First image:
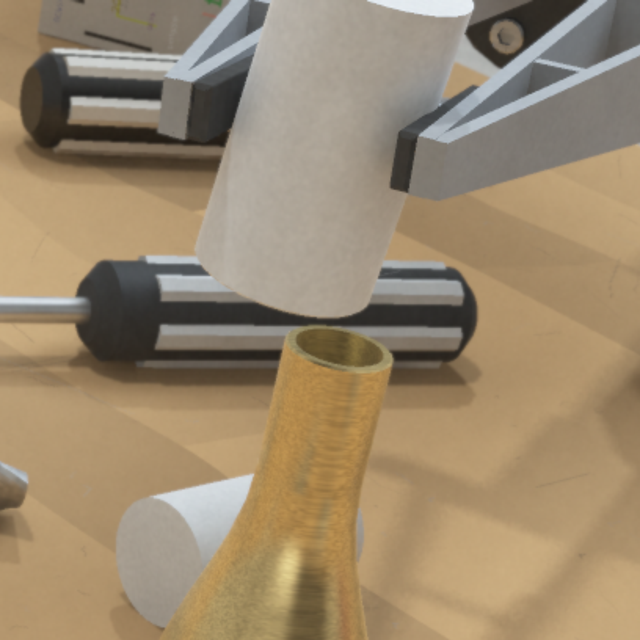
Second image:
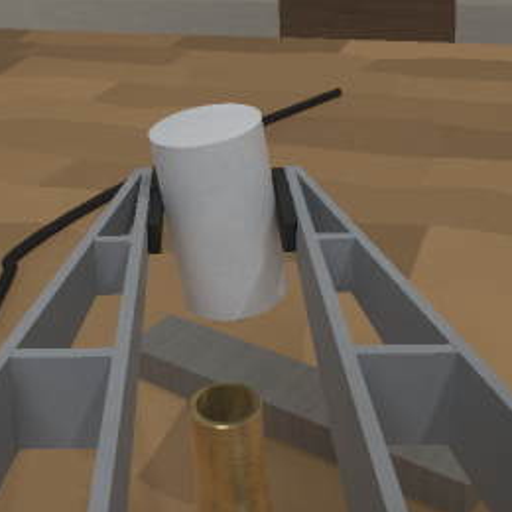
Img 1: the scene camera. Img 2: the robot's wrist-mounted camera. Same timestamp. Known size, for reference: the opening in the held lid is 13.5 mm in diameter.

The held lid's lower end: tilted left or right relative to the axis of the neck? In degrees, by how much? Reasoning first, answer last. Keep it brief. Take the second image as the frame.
Lower end at x=236, y=292
30 mm back along its center line: x=205, y=129
If it were straight, that would be at x=224, y=126
The difference has a component of 19.4 px left
At about 6.31 px/mm, that's 19.4 / 6.31 = 3.1 mm
Its back end leans asin(3.1 / 30) = 6° that way, so its lower end points right
Final answer: Right, 6°
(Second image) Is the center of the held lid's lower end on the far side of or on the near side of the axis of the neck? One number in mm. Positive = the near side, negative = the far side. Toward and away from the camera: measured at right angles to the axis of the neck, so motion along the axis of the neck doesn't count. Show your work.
The second image: lower end at x=236, y=292, neck at x=225, y=403
The first image: lower end at x=281, y=275, neck at x=339, y=347
Let g be the gap along the axis, d the offset away from the second image's camera, and s the offset to the right in the second image
s ≈ 3.2 mm
In the second image it looks 17.9 mm out along the axis: 0.8 g + 0.6 d - 0.01 s = 17.9
In the first image it looks 5.7 mm out along the axis: 0.93 g - 0.35 d + 0.1 s = 5.7
Solving: g = 11.3 mm, d = 14.8 mm
Final answer: -14.8
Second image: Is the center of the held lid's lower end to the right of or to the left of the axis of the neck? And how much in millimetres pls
Right, 3.2 mm
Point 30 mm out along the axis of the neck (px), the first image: x=403, y=73
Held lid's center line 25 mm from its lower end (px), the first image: x=360, y=37
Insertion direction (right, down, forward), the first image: [-0.17, 0.86, 0.48]
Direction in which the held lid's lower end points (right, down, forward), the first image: [-0.26, 0.82, 0.51]
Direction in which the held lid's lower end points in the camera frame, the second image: [0.18, 0.92, 0.35]
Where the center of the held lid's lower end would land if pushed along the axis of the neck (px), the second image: x=240, y=349
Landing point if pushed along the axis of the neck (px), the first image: x=258, y=379
